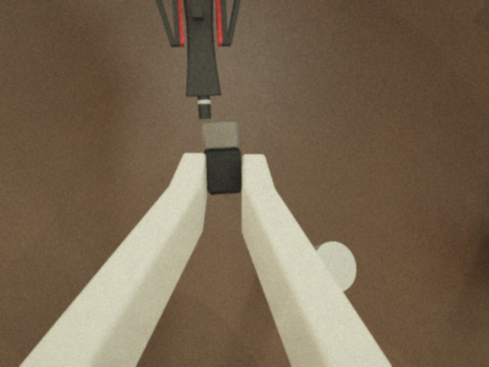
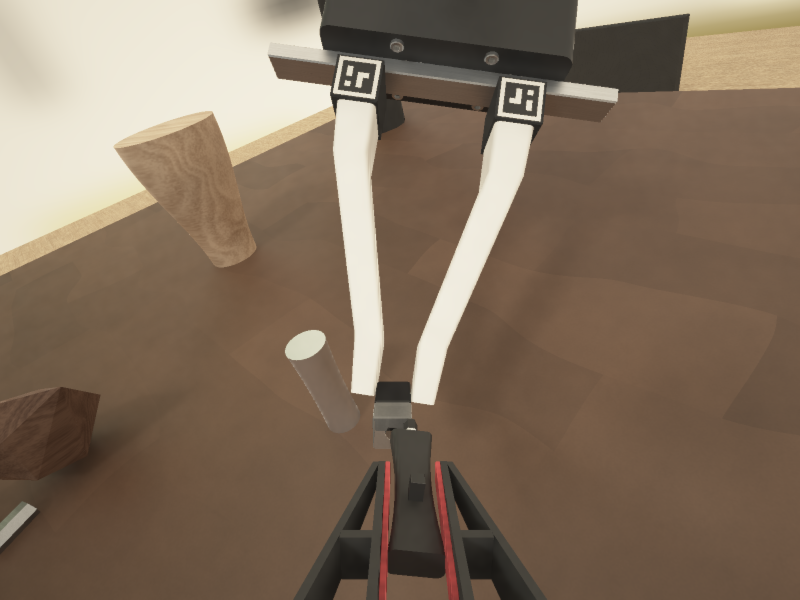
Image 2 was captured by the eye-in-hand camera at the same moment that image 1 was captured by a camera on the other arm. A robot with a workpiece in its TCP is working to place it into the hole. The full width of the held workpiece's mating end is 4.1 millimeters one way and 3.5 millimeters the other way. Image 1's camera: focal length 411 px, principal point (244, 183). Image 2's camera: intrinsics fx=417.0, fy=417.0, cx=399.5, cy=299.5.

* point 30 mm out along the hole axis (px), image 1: (215, 29)
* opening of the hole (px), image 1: (220, 121)
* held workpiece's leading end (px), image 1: (205, 119)
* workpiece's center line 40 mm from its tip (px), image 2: (415, 535)
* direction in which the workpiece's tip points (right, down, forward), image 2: [0.00, -0.27, 0.96]
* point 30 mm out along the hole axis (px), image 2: (390, 509)
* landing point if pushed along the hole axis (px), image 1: (205, 122)
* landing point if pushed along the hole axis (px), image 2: (410, 421)
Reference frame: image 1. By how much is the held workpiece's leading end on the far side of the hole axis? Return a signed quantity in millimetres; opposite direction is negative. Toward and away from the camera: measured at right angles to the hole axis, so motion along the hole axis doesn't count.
-4.4
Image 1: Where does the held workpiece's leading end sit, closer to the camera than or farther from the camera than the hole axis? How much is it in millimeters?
closer, 4.4 mm
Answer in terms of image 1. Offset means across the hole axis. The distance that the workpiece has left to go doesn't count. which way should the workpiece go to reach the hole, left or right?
right
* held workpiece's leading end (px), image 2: (410, 423)
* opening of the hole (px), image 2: (392, 433)
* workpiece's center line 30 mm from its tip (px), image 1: (199, 22)
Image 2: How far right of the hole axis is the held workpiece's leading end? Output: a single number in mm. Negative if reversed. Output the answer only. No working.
5.3
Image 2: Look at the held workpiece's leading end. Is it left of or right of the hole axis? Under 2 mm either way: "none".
right
